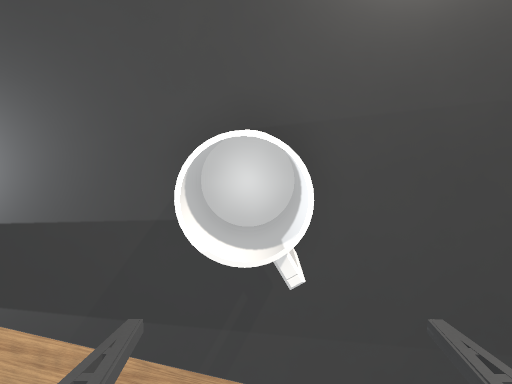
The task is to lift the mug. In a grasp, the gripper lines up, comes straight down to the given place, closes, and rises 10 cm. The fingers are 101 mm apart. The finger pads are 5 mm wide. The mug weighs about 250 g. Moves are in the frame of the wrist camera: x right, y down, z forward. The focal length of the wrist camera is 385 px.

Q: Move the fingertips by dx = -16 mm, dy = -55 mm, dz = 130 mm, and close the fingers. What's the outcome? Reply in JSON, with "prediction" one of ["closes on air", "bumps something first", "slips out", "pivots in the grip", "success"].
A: {"prediction": "success"}
